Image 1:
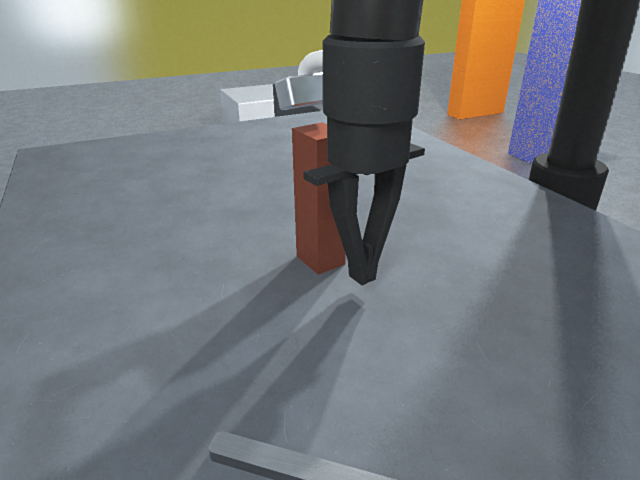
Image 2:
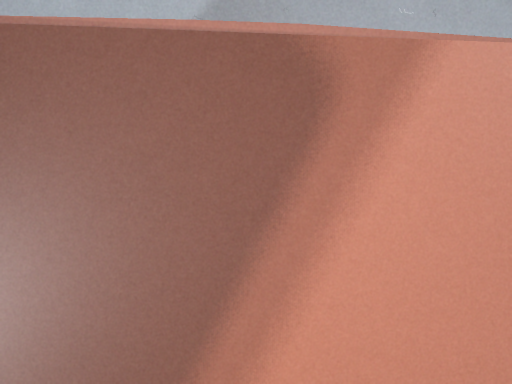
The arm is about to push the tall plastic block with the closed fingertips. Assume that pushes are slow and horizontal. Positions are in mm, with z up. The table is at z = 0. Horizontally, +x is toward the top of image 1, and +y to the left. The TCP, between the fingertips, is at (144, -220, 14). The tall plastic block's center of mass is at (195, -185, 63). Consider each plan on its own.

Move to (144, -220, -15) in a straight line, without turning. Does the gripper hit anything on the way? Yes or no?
Yes

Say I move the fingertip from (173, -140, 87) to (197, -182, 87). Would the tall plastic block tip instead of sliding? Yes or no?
Yes
